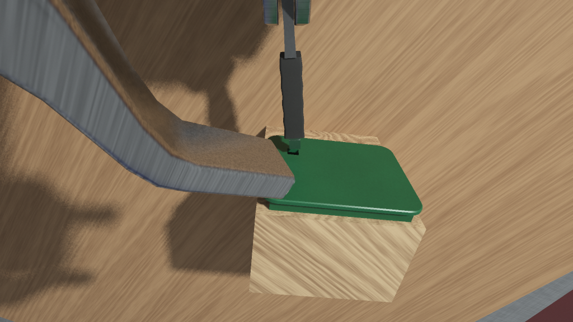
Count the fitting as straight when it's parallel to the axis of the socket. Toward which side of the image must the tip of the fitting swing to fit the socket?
Left

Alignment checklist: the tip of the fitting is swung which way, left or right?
right

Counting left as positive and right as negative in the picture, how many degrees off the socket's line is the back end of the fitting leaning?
9.7°

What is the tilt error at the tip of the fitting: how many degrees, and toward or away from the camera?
2.0° away from the camera

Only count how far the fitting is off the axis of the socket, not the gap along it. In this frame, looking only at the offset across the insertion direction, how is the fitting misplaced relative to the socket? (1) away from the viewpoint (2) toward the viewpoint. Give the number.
2
